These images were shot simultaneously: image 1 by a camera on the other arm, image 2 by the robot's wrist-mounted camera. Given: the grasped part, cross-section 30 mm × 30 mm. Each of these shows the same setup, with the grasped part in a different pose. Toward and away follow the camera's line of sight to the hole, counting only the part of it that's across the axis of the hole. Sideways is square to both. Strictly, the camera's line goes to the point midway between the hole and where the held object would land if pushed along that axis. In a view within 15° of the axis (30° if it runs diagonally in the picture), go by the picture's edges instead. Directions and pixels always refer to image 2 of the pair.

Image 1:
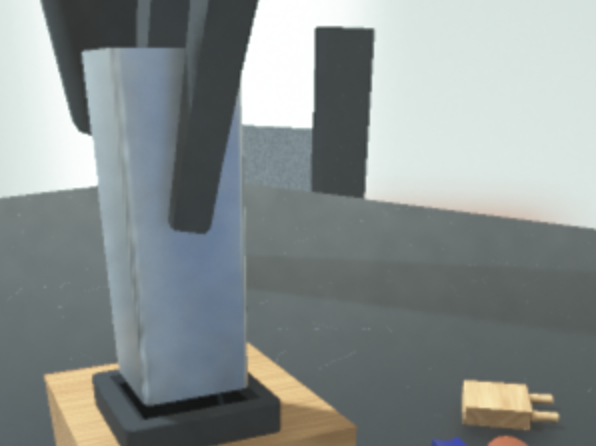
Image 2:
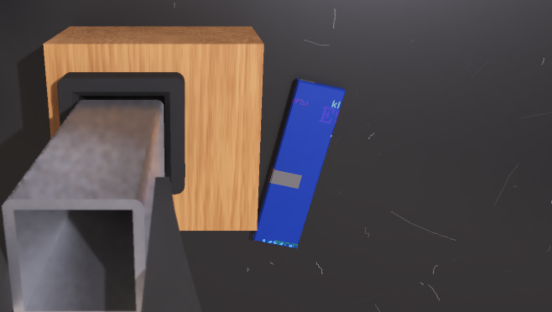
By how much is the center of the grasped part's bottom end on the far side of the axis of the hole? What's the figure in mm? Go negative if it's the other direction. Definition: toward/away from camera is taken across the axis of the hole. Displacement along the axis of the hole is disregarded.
0.0
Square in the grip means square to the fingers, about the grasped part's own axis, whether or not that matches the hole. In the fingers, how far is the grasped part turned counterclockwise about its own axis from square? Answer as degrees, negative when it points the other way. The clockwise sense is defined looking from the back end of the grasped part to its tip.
0
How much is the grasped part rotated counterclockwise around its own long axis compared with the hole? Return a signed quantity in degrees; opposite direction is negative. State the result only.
0
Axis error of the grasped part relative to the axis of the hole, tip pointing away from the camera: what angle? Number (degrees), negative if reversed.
0
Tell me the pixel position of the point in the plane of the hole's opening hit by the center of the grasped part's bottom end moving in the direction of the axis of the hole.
(122, 138)
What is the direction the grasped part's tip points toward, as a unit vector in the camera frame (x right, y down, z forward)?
[0.00, -0.30, 0.95]

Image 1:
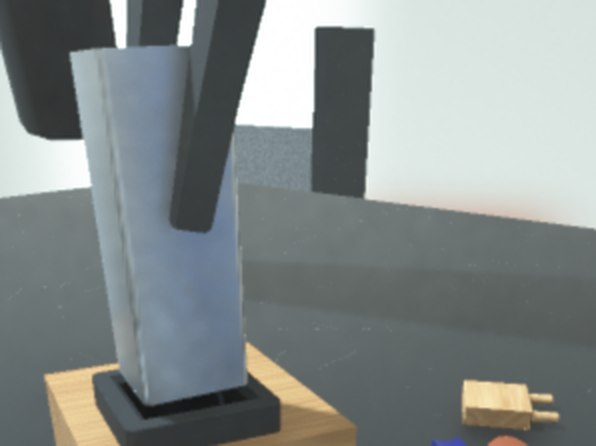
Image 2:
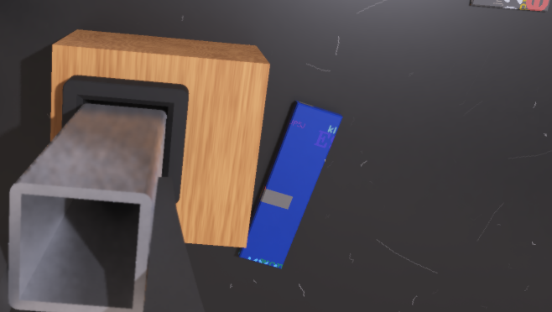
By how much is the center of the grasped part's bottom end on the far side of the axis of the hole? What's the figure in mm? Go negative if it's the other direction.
0.1
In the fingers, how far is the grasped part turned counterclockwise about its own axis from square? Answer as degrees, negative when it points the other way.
-5
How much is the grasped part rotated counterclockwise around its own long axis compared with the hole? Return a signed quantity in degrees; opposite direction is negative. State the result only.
0
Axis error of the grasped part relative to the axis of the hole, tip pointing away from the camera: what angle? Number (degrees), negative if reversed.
2
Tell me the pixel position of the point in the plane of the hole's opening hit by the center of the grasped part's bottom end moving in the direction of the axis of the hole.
(122, 144)
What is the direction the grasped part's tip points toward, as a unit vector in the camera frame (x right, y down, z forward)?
[-0.01, -0.24, 0.97]

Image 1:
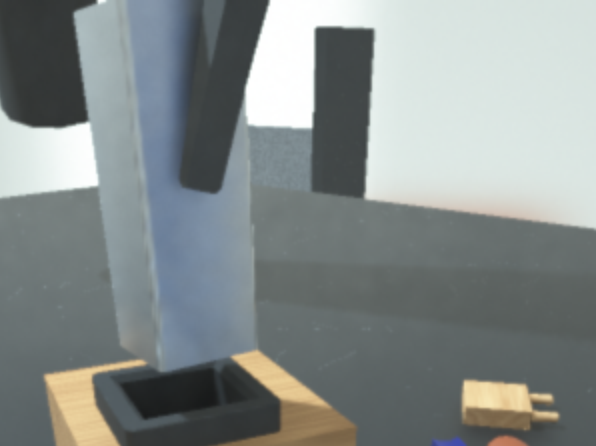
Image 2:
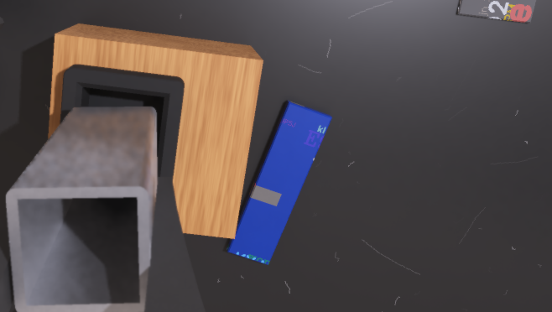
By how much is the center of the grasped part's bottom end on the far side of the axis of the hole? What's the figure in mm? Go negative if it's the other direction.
2.3
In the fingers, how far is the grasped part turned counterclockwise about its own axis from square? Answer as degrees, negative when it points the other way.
0
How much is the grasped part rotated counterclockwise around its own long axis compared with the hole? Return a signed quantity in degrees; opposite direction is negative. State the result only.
7
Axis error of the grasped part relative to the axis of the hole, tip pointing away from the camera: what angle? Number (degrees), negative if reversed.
2
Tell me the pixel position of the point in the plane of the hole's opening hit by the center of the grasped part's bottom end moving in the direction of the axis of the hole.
(118, 139)
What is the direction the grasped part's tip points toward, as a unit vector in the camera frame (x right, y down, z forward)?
[-0.04, -0.24, 0.97]
